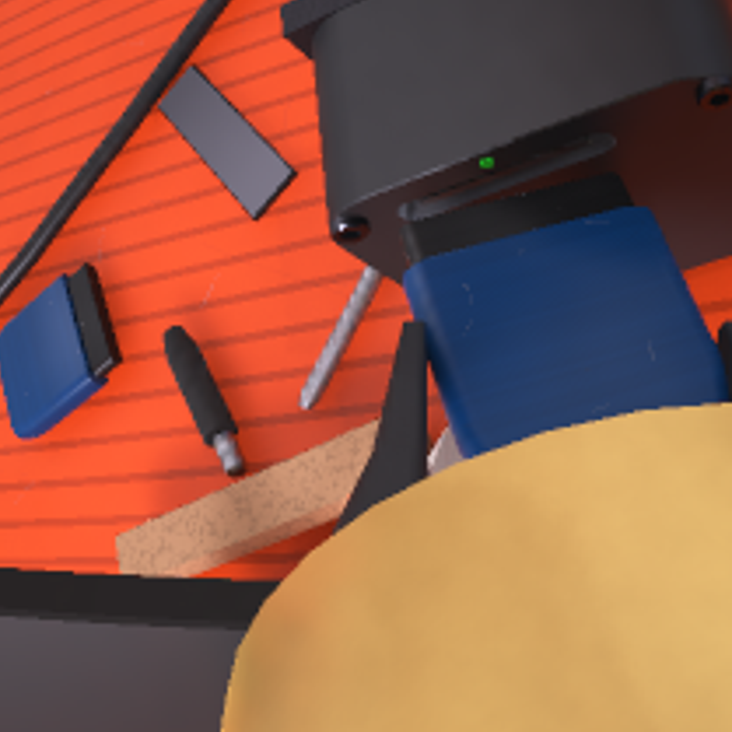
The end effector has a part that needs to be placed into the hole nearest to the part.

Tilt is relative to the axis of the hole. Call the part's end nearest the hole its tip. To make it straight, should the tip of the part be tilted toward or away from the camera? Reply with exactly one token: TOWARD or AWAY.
TOWARD
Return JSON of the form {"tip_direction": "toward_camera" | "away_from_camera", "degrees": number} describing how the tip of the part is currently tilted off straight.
{"tip_direction": "away_from_camera", "degrees": 4.7}
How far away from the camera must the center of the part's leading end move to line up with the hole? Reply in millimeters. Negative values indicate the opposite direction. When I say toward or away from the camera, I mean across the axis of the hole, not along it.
-1.3
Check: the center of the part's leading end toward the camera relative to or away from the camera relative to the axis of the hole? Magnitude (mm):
away, 1.3 mm
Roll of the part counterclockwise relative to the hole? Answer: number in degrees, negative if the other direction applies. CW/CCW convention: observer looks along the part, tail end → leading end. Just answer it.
-28.8
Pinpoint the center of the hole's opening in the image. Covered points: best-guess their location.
[503, 178]
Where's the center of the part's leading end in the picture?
[511, 205]
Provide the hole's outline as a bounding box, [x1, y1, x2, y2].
[391, 128, 619, 223]
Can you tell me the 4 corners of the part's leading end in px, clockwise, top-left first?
[399, 223], [620, 168], [615, 189], [400, 243]
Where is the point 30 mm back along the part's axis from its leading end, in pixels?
[583, 381]
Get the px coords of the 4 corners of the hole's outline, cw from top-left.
[391, 209], [606, 128], [619, 147], [410, 223]
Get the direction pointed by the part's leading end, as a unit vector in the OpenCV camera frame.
[-0.29, -0.83, 0.48]
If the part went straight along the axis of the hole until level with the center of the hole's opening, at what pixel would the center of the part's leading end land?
[507, 181]
